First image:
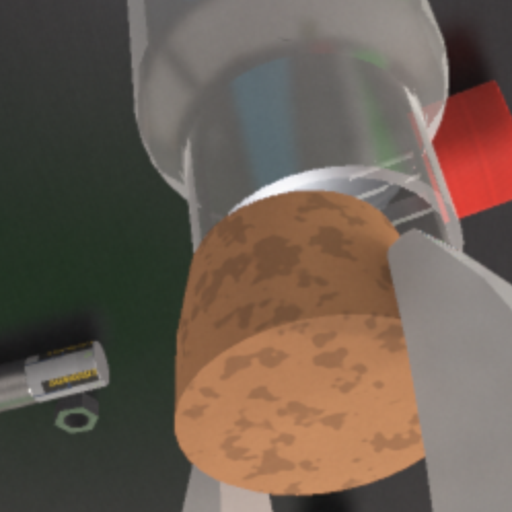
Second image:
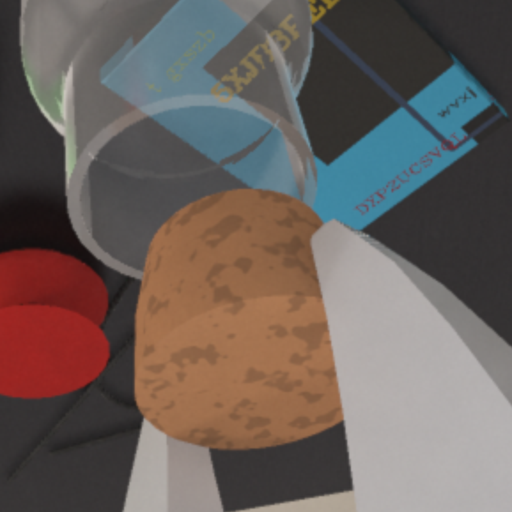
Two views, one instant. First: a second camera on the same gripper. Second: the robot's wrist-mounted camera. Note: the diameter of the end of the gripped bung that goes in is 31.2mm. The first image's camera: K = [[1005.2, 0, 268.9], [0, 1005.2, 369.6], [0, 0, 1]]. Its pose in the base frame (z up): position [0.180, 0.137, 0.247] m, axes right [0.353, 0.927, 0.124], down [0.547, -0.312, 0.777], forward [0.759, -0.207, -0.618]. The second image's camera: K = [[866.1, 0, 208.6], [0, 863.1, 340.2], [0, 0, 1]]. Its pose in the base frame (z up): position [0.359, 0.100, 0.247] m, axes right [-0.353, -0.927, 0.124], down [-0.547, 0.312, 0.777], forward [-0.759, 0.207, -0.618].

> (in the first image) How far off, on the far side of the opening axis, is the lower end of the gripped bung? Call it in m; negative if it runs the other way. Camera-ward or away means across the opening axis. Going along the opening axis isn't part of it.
-0.0075
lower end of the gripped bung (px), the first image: (296, 271)
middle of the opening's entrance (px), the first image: (330, 270)
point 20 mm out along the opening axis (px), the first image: (357, 389)
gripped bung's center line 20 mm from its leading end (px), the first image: (321, 399)
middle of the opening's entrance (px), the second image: (193, 200)
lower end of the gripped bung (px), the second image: (237, 258)
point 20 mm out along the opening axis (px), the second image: (211, 305)
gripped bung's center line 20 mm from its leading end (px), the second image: (259, 368)
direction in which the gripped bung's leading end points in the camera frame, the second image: [-0.12, -0.78, 0.62]
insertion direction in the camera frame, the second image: [-0.12, -0.78, 0.62]
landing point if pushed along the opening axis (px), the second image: (232, 230)
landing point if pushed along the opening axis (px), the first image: (289, 238)
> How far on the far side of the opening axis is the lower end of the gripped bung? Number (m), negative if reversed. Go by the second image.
0.0073
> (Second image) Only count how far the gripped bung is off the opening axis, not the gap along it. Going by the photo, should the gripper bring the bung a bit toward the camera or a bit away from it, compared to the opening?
A bit toward the camera, 7.3 mm.
